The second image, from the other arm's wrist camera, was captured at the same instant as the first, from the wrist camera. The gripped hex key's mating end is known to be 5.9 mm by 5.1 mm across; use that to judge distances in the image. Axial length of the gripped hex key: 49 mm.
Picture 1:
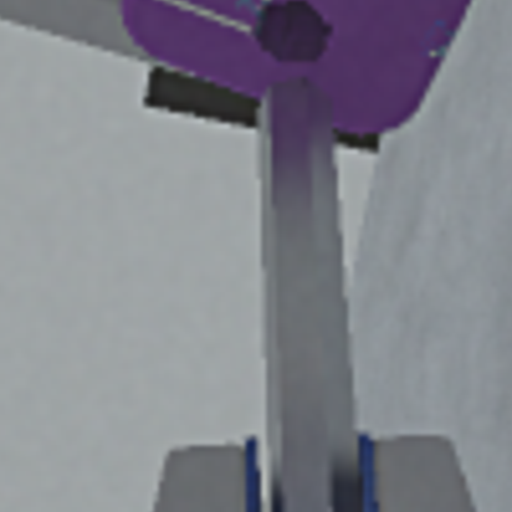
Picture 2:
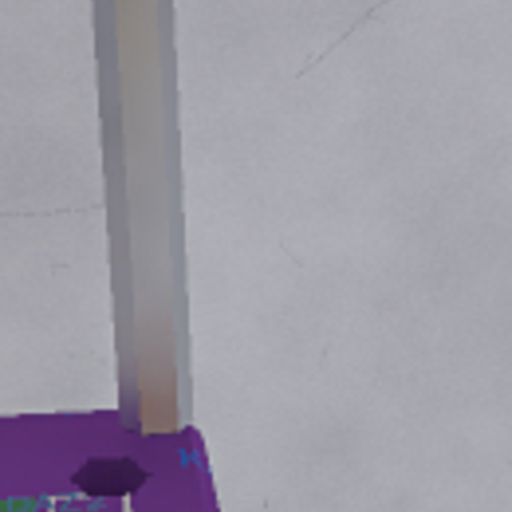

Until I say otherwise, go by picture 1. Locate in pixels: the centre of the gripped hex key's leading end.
(294,102)

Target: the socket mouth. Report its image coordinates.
(291,33)

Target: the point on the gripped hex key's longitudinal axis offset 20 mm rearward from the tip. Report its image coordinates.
(303,284)

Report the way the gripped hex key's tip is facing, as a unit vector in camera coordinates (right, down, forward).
[0.00, -0.69, 0.73]

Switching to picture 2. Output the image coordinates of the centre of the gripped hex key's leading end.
(157,427)

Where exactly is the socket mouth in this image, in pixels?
(109,475)

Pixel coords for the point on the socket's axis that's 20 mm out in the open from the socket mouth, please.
(101,240)

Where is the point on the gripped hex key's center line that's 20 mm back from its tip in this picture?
(142,173)

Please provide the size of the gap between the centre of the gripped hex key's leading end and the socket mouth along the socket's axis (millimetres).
2.9 mm

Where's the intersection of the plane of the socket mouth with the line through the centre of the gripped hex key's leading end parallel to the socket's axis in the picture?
(157,458)

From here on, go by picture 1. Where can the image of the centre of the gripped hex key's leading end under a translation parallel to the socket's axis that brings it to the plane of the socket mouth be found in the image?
(301,80)

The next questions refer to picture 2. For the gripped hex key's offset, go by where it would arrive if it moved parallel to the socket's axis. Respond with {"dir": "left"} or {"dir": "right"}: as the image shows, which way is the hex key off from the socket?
{"dir": "right"}

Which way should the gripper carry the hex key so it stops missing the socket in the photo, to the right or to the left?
It should carry it to the left.

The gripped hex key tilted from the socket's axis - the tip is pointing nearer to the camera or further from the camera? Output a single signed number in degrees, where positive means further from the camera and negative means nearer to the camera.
-12

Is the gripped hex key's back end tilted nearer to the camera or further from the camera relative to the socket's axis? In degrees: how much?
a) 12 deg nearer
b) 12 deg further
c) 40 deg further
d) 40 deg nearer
b

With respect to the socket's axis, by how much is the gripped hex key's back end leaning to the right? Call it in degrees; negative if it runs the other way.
-2

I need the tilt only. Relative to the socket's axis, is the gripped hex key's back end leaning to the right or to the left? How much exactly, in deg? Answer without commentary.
Left, 2 deg

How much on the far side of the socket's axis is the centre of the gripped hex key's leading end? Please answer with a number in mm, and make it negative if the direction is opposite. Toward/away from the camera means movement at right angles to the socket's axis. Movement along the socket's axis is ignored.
2.3

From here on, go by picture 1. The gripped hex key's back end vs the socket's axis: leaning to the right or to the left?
Right

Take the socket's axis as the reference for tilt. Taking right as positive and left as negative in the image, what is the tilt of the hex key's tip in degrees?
-13°
